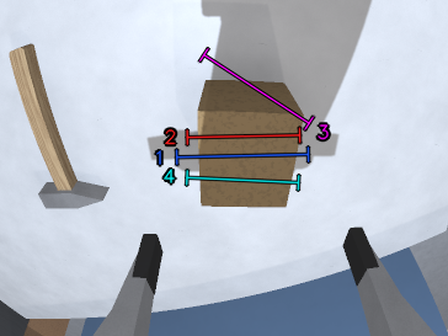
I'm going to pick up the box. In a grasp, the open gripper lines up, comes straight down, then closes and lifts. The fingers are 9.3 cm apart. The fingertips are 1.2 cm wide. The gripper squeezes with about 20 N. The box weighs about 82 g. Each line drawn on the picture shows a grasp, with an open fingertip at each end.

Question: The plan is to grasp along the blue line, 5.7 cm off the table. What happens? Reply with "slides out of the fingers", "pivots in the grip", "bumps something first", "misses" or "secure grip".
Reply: secure grip
